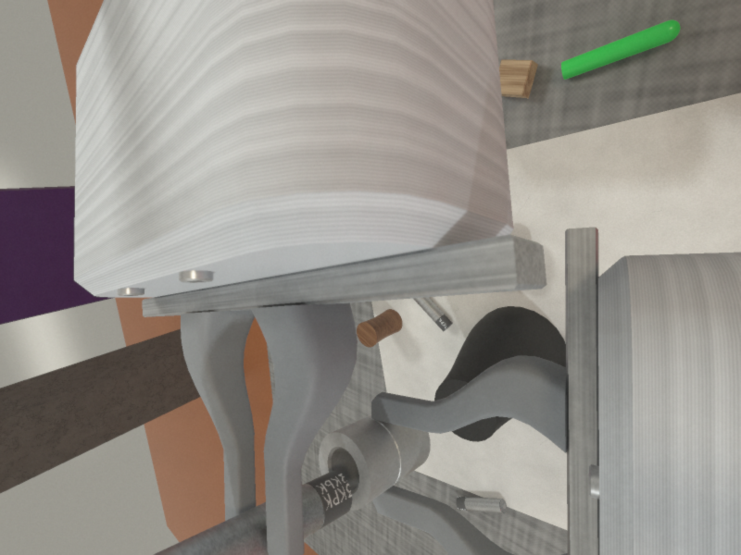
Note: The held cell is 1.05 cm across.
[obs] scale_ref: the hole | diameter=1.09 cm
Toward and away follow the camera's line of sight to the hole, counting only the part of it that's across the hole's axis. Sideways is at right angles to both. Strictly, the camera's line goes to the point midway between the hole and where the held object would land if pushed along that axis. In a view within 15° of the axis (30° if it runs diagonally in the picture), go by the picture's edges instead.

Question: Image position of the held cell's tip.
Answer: (339, 491)

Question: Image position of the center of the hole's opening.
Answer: (342, 470)

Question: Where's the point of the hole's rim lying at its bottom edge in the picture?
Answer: (352, 491)

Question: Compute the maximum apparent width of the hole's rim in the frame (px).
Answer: 44 px

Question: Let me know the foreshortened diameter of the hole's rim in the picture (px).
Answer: 25 px

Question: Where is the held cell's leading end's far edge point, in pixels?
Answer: (329, 497)

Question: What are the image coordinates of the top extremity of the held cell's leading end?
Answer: (331, 472)

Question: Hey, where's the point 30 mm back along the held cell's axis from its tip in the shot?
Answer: (230, 549)

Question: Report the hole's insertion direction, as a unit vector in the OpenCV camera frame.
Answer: [0.67, -0.02, 0.74]

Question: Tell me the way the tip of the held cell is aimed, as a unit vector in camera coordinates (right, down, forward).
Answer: [0.68, 0.04, 0.74]

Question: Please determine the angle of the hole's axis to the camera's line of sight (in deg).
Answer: 53°

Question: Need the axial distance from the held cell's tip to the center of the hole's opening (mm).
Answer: 1.9 mm

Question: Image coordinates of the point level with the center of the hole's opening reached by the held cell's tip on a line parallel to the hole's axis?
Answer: (344, 488)

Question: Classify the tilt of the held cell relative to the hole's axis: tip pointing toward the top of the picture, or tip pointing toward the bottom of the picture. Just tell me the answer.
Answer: Down
